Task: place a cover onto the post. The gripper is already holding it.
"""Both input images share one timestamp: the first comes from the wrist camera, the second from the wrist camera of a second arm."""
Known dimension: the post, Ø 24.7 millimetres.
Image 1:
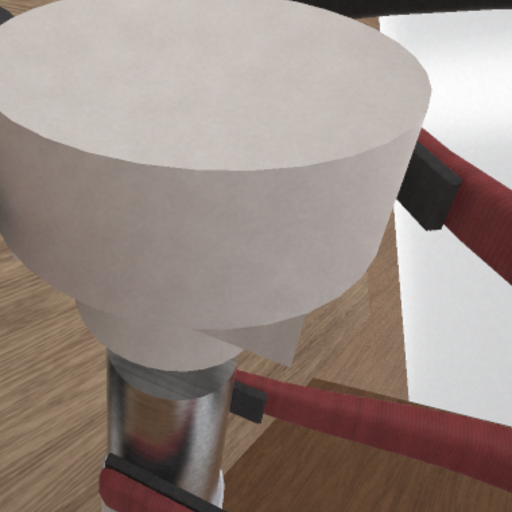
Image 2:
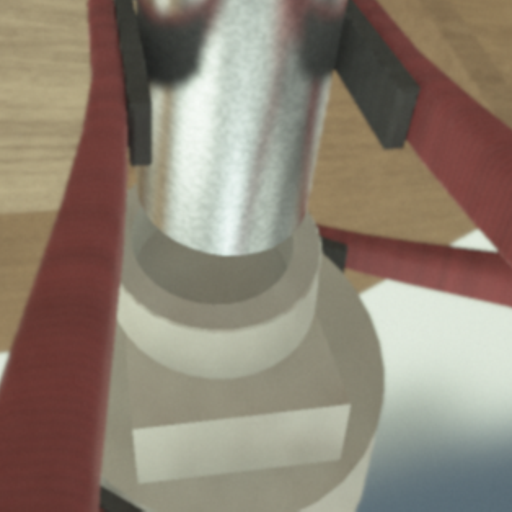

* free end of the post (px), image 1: [170, 341]
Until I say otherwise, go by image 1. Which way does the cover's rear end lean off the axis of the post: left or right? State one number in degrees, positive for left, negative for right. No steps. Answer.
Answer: -1
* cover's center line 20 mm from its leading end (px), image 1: [174, 201]
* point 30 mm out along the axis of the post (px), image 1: [179, 212]
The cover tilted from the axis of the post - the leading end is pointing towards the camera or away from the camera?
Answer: away
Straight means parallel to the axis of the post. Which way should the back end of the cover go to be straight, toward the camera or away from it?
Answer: Away from the camera, by 3°.
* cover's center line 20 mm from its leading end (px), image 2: [210, 315]
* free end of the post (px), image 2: [220, 184]
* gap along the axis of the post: 12.3 mm
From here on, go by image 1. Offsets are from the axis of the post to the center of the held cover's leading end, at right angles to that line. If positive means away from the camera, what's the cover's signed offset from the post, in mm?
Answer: +0.9 mm
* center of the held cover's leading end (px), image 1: [167, 288]
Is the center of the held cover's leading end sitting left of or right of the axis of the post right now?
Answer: left
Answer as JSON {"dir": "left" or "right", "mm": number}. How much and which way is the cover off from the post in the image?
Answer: {"dir": "left", "mm": 1.2}
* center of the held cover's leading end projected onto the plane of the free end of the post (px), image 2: [215, 177]
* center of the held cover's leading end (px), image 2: [210, 234]
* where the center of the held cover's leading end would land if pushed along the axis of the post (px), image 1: [164, 336]
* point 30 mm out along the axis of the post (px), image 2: [209, 311]
